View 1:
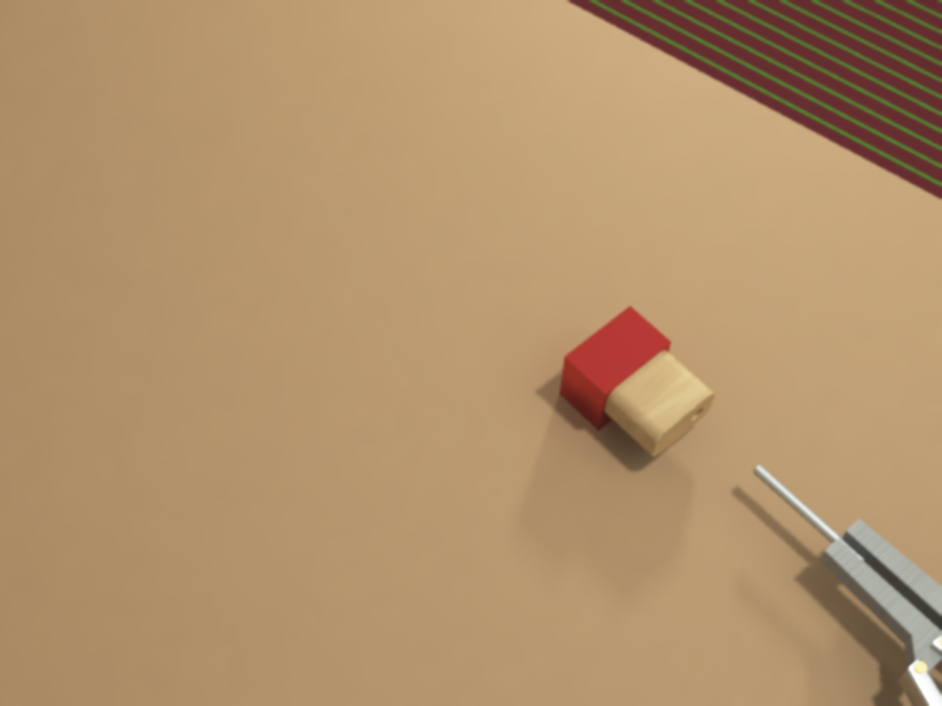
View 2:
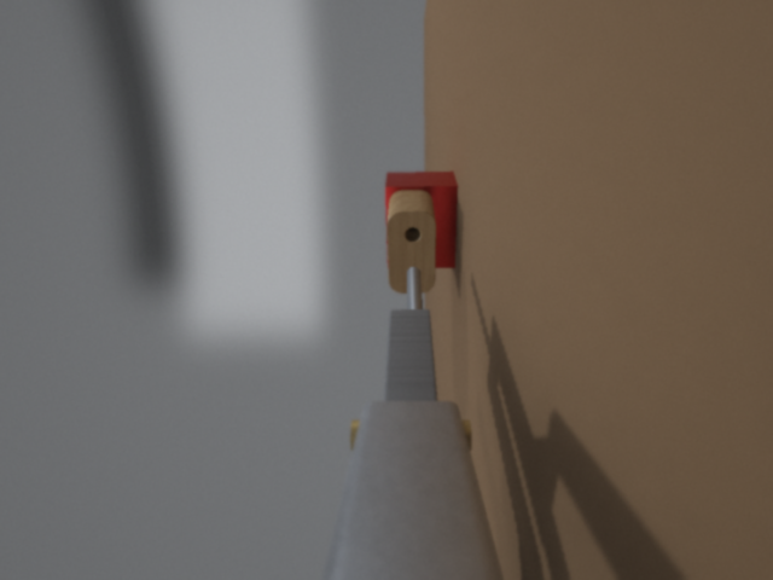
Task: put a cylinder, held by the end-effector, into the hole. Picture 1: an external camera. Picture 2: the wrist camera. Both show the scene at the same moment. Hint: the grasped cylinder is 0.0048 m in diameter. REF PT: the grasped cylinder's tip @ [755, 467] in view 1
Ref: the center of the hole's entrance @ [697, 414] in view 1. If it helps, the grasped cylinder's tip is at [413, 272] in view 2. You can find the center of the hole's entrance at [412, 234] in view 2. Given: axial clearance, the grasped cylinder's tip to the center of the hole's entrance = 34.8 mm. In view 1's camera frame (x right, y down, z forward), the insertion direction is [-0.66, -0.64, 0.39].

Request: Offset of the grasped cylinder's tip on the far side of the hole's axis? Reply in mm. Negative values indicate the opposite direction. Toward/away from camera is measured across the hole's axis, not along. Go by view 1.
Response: 0

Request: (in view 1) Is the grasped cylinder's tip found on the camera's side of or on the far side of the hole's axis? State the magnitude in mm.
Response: 0 mm

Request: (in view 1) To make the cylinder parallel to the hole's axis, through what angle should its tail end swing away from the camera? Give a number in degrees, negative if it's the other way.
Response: 0
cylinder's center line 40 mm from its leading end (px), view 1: [827, 532]
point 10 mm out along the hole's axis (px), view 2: [413, 244]
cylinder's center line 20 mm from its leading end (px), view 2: [414, 299]
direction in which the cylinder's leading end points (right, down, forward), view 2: [0.02, -0.47, 0.88]
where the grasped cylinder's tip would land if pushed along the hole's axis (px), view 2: [412, 235]
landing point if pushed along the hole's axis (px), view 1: [696, 414]
